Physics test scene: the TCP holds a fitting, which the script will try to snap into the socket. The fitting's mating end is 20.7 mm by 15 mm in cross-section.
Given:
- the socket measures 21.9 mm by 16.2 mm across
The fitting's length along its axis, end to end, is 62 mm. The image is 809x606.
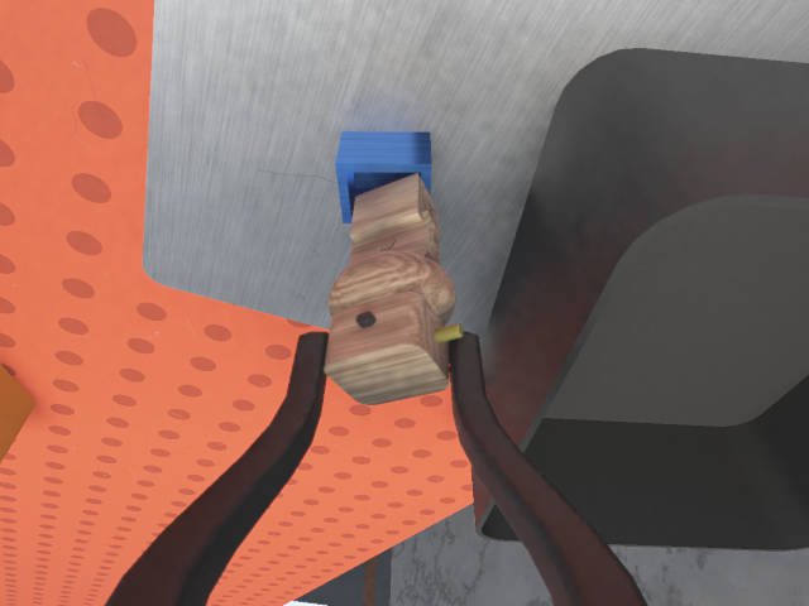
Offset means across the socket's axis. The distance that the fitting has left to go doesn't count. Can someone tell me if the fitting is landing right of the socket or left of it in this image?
It's landing right of it.

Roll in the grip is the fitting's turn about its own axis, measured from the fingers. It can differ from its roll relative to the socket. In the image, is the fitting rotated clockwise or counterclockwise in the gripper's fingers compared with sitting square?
counterclockwise

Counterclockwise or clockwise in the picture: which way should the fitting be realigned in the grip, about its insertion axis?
clockwise

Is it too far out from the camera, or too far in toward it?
Too far out from the camera, 1.5 mm.

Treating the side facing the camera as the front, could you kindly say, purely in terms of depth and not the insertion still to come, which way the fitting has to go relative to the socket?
Toward the front

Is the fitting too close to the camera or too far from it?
Too far

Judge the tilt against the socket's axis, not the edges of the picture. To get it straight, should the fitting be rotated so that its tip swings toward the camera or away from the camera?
Away from the camera

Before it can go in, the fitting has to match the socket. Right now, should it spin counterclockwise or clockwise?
clockwise
